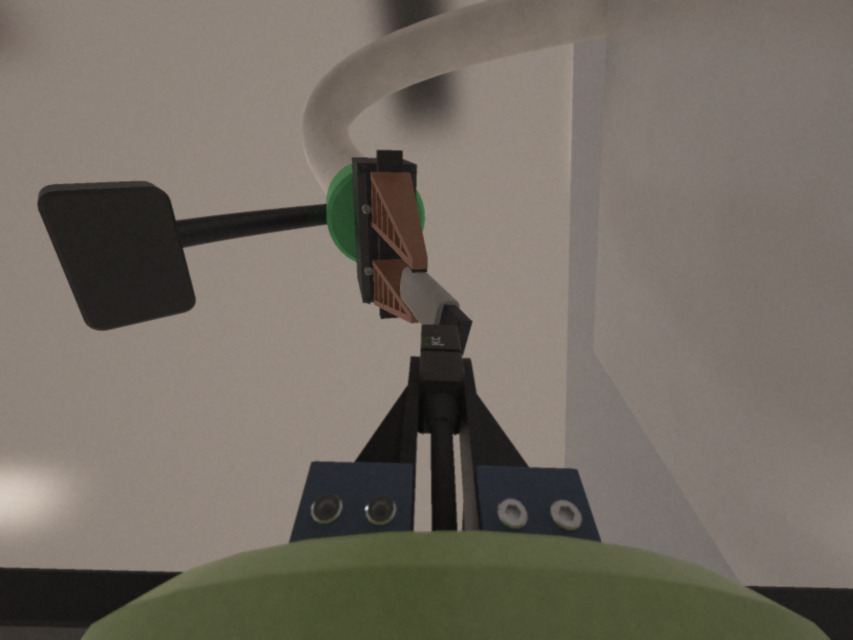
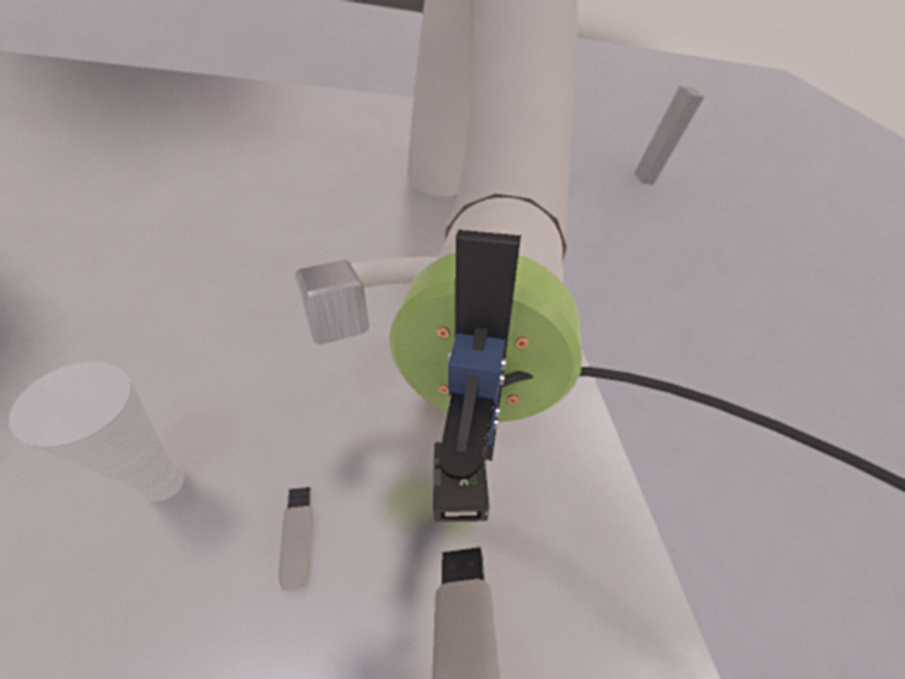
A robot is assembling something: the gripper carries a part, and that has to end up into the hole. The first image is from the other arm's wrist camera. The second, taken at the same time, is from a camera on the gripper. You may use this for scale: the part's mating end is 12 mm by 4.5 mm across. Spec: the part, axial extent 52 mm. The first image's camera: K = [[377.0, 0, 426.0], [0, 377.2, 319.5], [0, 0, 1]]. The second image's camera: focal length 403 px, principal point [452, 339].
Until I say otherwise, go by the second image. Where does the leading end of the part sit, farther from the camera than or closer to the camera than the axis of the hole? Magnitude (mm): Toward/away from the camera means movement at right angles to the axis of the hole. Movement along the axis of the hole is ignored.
7.2 mm farther
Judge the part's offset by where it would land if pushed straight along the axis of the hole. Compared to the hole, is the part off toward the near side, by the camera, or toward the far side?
Toward the far side, 7.2 mm.
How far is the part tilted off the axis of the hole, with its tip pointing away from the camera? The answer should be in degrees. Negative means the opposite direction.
21
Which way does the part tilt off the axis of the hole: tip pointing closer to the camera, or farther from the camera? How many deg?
21° farther
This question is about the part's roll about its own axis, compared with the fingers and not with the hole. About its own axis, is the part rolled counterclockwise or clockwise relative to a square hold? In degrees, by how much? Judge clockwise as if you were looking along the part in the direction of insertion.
11° counterclockwise
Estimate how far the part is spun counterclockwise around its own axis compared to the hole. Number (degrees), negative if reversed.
11
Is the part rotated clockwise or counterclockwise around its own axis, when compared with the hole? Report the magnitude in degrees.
11° counterclockwise
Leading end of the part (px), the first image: [461, 339]
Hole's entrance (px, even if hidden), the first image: [437, 352]
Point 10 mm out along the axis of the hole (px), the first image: [437, 335]
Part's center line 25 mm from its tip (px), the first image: [431, 305]
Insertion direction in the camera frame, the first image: [0.00, 0.43, -0.90]
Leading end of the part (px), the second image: [462, 553]
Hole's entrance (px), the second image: [461, 515]
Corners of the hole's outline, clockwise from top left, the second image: [440, 512], [482, 511], [481, 518], [440, 519]
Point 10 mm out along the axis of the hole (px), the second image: [462, 550]
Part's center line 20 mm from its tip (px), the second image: [464, 621]
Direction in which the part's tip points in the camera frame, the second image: [0.00, -0.36, 0.93]
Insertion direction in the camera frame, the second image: [-0.02, -0.67, 0.74]
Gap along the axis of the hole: 8.4 mm
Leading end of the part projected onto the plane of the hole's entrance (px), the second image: [461, 525]
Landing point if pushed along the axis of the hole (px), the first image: [463, 353]
